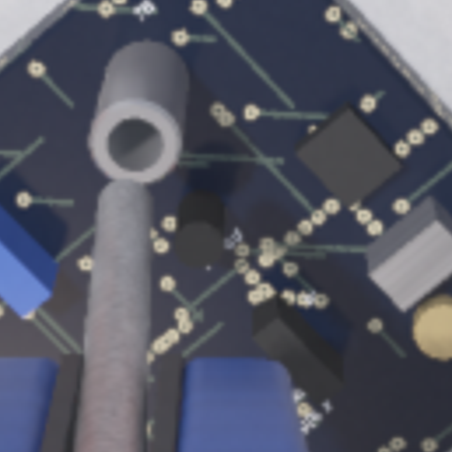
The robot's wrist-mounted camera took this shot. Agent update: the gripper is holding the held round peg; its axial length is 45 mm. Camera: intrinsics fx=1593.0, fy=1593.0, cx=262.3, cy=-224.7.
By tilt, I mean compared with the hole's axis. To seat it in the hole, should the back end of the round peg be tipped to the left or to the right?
left
